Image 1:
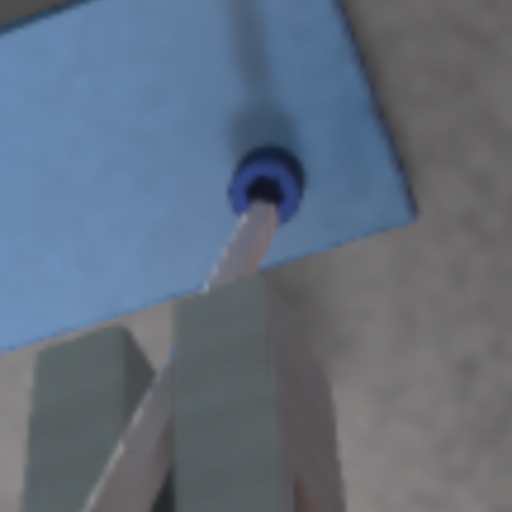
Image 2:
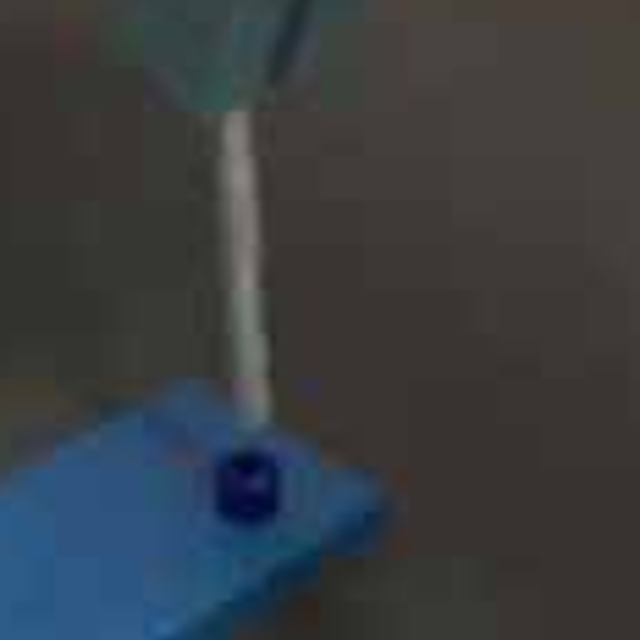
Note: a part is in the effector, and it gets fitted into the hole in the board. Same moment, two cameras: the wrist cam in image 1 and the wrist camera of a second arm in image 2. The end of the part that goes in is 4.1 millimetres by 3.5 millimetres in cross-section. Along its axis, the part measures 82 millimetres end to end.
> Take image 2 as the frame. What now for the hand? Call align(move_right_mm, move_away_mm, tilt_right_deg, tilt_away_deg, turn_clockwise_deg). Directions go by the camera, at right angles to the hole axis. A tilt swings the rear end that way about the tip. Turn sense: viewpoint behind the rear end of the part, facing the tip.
align(-0.6, 0.5, 2, -1, 2)
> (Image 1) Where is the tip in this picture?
[261, 218]
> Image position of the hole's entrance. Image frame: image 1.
[264, 194]
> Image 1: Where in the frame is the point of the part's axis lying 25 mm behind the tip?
[224, 293]
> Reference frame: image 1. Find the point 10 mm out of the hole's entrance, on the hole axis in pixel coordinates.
[254, 222]
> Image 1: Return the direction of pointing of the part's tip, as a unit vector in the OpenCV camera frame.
[0.19, -0.25, 0.95]
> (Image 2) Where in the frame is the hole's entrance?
[247, 465]
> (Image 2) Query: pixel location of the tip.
[251, 422]
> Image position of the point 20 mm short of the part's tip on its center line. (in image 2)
[240, 267]
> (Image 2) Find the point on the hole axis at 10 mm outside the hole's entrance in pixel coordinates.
[245, 393]
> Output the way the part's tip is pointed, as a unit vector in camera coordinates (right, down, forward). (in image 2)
[0.04, 0.83, 0.55]
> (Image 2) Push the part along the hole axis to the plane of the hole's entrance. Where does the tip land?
[252, 467]
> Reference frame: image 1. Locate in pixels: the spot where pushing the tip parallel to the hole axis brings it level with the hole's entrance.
[268, 200]
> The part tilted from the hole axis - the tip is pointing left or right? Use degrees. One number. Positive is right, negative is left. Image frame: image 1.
1.9
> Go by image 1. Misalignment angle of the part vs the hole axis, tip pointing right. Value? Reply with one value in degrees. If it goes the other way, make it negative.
1.9
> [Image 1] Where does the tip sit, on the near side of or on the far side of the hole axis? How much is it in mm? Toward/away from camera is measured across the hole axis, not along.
1 mm to the far side
